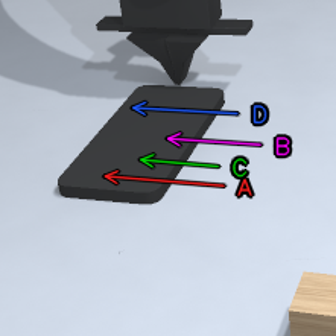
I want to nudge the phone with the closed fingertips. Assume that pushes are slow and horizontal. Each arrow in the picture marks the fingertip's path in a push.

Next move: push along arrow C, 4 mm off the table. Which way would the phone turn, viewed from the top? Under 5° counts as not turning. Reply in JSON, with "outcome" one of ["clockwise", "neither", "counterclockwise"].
{"outcome": "clockwise"}
